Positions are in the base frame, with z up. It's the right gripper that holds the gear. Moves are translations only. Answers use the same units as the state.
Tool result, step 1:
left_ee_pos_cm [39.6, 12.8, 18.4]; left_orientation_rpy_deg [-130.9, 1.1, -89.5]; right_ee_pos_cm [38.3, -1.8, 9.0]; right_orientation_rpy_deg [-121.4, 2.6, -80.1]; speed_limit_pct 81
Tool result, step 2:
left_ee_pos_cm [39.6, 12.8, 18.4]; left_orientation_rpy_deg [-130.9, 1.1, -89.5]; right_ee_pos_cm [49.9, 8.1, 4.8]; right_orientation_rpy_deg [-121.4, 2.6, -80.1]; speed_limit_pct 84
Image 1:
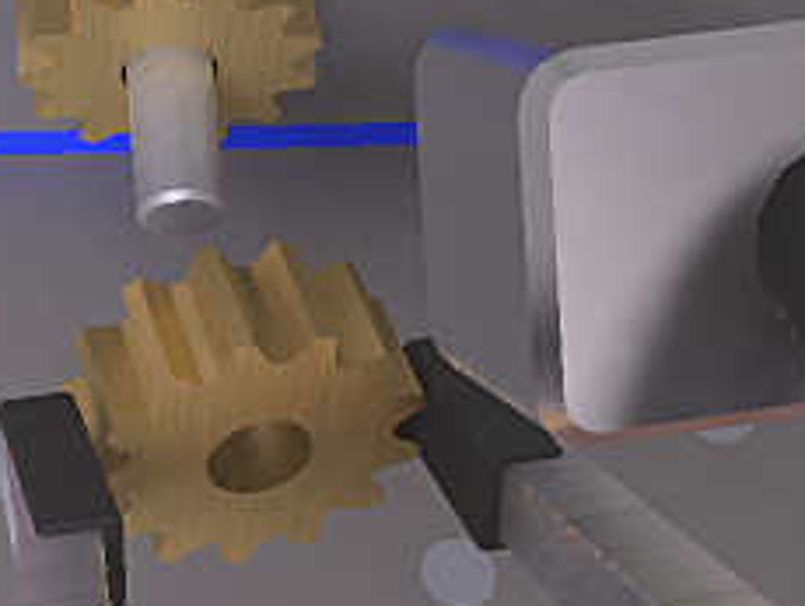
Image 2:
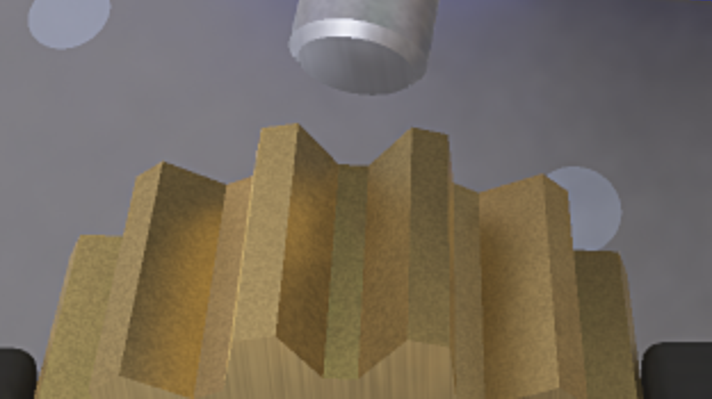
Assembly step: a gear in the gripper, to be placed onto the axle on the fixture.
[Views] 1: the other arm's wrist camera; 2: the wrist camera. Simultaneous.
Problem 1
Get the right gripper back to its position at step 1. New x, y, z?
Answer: [38.3, -1.8, 9.0]
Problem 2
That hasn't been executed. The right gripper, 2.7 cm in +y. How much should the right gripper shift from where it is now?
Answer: [0.0, 2.7, 0.0]
